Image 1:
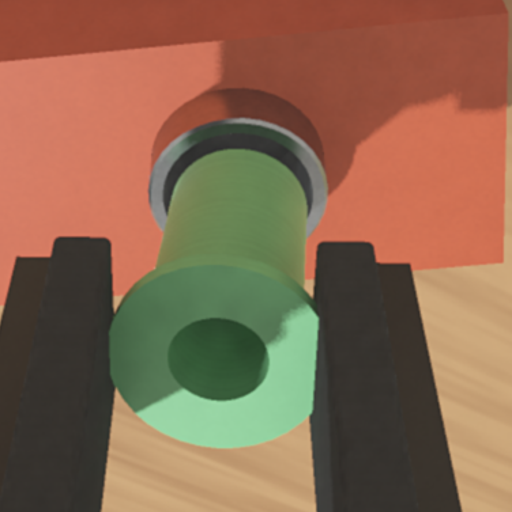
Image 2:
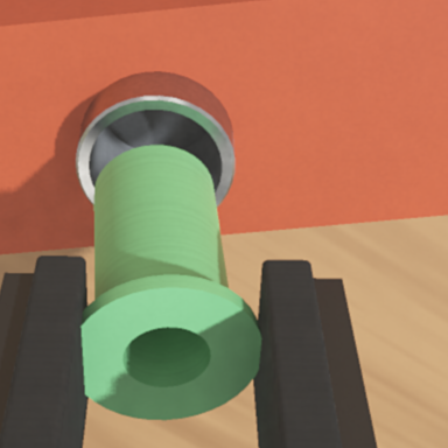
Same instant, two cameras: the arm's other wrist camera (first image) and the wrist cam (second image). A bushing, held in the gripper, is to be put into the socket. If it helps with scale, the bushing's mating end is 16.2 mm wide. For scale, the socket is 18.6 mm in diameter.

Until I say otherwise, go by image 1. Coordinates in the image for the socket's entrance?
(237, 197)
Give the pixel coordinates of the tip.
(239, 209)
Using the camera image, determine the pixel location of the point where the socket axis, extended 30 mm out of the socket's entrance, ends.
(239, 364)
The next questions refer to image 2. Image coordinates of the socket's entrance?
(155, 168)
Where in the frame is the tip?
(154, 193)
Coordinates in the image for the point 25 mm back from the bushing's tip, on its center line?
(164, 327)
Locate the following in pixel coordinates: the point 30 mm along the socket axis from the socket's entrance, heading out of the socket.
(148, 306)
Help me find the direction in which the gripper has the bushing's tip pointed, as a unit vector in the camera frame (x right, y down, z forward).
[-0.08, -0.62, 0.78]
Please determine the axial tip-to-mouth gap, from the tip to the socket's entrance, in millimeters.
4 mm
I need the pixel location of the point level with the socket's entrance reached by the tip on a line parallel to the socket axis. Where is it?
(154, 176)
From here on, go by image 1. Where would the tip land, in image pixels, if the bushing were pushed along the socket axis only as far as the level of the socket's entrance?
(238, 188)
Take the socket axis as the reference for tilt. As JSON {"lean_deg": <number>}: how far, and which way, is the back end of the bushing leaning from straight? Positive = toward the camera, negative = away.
{"lean_deg": 6}
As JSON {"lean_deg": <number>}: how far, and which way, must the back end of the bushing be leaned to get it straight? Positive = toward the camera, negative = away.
{"lean_deg": -6}
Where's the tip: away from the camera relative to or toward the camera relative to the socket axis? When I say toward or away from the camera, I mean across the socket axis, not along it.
Toward
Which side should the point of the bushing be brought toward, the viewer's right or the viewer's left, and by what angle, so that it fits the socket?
The viewer's left, 4°
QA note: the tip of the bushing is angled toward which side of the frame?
Right
